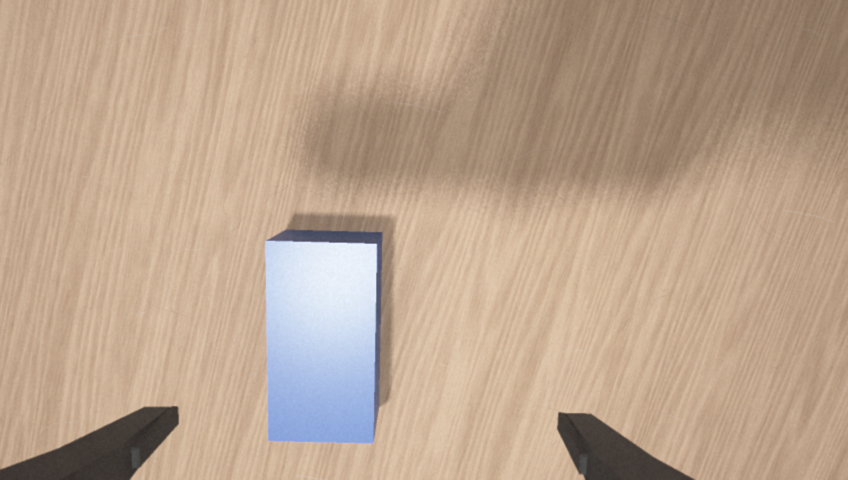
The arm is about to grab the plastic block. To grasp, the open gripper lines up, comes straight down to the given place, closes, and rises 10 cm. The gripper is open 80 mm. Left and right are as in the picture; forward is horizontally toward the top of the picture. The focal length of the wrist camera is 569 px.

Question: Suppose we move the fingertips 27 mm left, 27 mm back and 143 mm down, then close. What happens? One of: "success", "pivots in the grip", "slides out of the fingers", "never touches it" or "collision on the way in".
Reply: success
